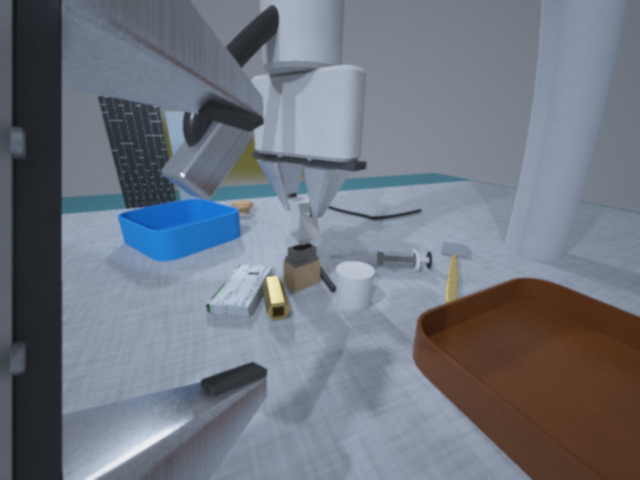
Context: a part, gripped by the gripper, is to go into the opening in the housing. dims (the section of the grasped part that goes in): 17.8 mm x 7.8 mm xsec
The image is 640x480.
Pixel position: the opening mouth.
(302, 246)
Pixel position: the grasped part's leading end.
(304, 243)
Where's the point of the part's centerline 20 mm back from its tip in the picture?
(304, 223)
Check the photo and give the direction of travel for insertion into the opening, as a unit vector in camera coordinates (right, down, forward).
[-0.06, 0.90, 0.43]
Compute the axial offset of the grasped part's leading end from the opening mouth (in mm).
1.1
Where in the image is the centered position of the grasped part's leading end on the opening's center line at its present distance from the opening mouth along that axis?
(302, 245)
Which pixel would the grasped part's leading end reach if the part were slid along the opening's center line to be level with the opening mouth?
(304, 244)
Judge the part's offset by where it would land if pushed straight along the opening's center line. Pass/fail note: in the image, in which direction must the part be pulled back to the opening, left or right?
Left
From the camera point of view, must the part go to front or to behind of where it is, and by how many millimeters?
To front, 5.7 mm
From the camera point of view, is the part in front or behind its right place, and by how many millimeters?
Behind, 5.7 mm
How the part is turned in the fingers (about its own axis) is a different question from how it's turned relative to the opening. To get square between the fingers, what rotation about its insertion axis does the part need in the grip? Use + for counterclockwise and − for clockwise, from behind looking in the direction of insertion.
16°
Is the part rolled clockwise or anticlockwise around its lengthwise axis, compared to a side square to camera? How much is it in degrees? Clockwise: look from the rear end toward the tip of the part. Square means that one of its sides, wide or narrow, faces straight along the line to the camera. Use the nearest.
32° anticlockwise
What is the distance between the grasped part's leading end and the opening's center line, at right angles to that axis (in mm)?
5.9
